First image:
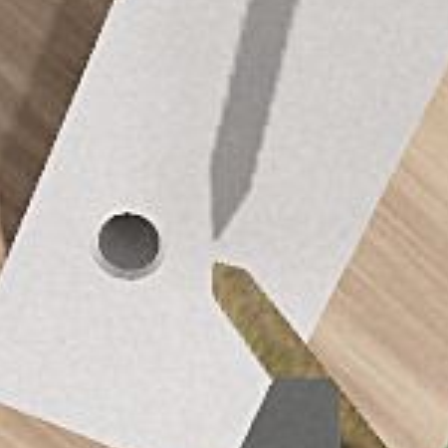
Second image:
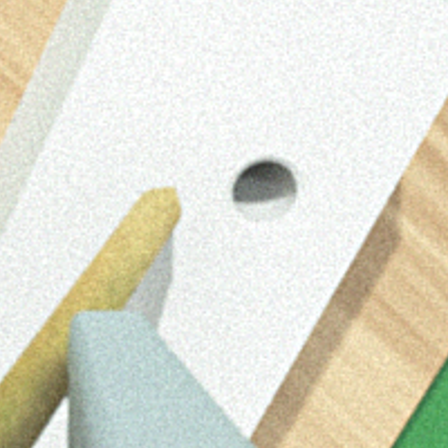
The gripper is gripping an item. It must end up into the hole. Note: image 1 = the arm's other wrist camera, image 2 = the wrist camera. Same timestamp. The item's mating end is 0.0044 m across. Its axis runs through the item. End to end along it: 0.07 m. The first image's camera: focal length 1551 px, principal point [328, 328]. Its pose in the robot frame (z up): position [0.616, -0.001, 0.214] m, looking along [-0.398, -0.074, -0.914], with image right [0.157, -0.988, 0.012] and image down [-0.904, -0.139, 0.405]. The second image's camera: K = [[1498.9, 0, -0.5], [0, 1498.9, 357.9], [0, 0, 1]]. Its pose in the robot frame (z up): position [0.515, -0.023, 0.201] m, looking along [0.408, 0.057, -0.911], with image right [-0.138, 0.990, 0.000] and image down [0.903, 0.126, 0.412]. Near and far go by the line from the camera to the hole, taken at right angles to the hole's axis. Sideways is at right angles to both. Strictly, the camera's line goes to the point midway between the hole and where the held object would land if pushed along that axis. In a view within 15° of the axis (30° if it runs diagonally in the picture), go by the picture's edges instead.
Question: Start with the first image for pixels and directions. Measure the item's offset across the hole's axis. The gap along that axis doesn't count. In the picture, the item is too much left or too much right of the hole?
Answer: Too much right
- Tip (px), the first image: [215, 264]
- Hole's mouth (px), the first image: [128, 244]

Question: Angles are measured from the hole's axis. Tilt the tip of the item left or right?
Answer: Right

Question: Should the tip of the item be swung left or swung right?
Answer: It should be swung right.
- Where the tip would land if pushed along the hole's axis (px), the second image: [171, 182]
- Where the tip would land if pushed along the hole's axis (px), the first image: [216, 257]
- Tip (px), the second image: [173, 188]
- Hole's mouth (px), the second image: [266, 195]

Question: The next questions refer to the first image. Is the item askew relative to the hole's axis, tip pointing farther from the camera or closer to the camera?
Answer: Farther

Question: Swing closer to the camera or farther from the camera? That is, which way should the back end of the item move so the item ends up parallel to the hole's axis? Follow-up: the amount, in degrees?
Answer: 5 degrees farther
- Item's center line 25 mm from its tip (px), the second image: [109, 281]
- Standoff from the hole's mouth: 2.1 mm
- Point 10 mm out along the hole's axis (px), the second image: [283, 229]

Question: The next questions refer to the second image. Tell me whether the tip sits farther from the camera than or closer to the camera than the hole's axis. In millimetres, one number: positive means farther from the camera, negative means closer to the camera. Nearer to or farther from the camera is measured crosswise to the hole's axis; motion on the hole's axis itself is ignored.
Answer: -5.1
